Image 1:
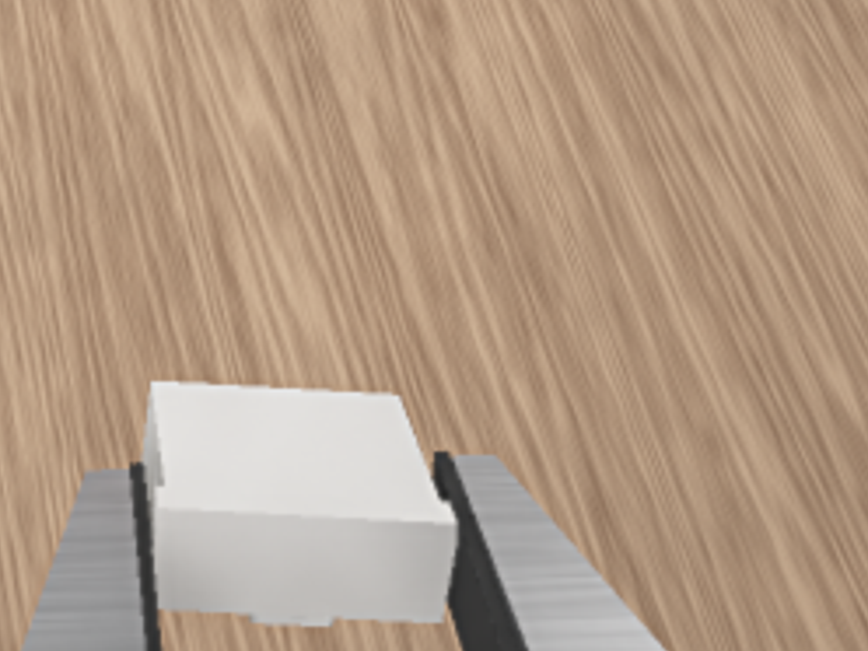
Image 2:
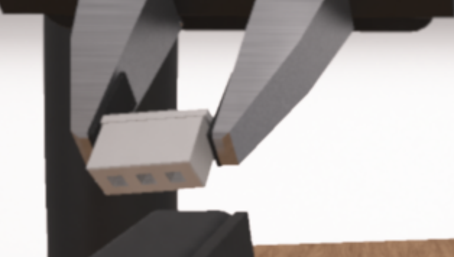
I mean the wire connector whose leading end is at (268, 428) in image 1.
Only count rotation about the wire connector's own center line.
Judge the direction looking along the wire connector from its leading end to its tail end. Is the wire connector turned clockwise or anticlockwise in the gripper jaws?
anticlockwise

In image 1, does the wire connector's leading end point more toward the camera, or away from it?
away
